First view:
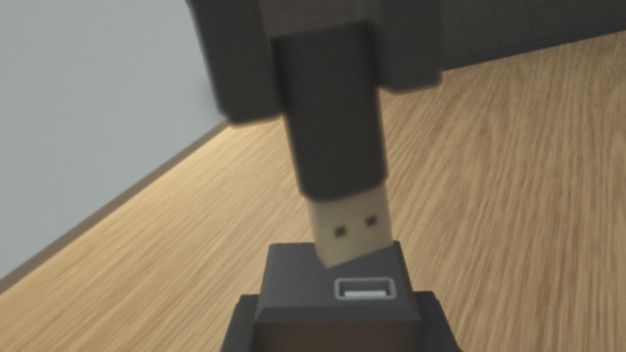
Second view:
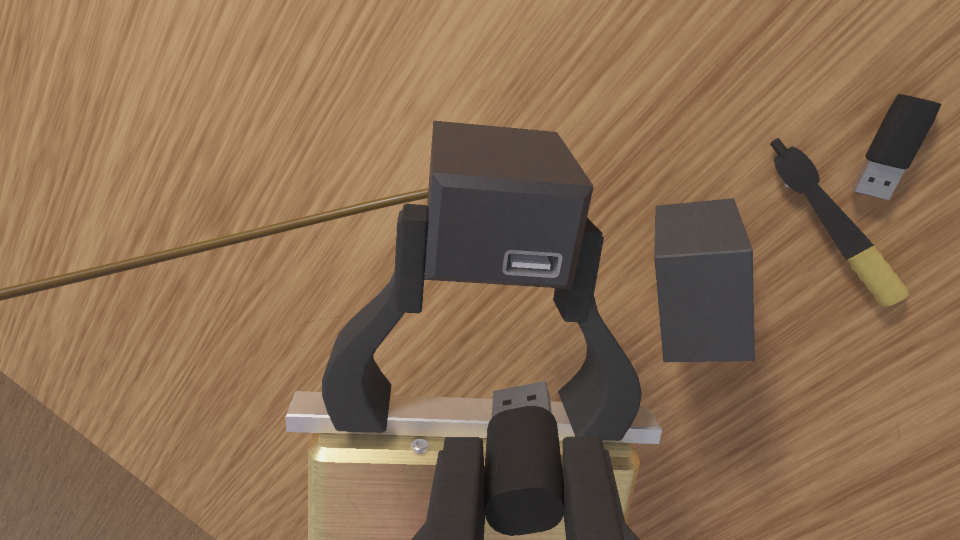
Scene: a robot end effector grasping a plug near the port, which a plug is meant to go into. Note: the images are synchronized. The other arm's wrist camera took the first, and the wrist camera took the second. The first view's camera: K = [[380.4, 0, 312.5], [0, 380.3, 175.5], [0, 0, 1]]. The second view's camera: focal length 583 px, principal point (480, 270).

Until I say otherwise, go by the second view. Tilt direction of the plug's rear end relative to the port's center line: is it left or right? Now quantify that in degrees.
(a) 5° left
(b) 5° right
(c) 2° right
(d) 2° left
a
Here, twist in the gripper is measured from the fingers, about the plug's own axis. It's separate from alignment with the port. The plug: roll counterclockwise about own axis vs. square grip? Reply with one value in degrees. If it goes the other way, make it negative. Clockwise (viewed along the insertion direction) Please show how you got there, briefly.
Across its tip, its midline runs from (495, 399) to (548, 388)
Square in the fingers, that would run from (494, 394) to (548, 393)
So it's rolled about 12° counterclockwise
So: 12
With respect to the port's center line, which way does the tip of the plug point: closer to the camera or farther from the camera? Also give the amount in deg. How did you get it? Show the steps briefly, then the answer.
Tip at (521, 393)
30 mm back along its center line: (523, 491)
If it were straight, that would be at (543, 507)
The difference has a component of 17.7 px closer to the camera
At about 3.95 px/mm, that's 17.7 / 3.95 = 4.5 mm
Its rear end leans asin(4.5 / 30) = 9° that way, so its tip points farther from the camera
So: 9° farther
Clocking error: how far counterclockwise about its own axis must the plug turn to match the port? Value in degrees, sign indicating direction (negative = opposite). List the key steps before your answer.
Across its tip, its midline runs from (495, 399) to (548, 388)
Matched to the port, that would run from (494, 390) to (548, 397)
So it's rolled about 21° counterclockwise
So: -21
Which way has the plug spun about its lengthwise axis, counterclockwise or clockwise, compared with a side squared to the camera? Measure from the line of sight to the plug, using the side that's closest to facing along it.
counterclockwise
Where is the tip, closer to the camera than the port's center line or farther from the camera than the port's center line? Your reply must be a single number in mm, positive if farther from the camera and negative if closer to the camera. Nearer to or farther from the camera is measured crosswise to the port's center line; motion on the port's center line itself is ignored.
16.1
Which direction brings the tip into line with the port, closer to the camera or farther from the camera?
closer
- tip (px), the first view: (355, 250)
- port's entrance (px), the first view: (364, 288)
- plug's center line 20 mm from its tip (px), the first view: (335, 135)
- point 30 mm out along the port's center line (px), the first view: (366, 179)
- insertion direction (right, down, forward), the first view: [0.05, 0.88, 0.48]
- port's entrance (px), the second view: (532, 264)
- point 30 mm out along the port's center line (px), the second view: (553, 333)
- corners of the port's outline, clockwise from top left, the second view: (508, 253), (559, 256), (555, 274), (505, 271)
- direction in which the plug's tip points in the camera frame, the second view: [0.05, -0.36, 0.93]
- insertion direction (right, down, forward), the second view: [-0.07, -0.48, 0.88]
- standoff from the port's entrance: 27.0 mm
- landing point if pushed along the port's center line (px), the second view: (508, 325)
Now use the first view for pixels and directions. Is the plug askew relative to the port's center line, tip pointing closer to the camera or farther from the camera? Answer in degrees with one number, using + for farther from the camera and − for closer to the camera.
-6
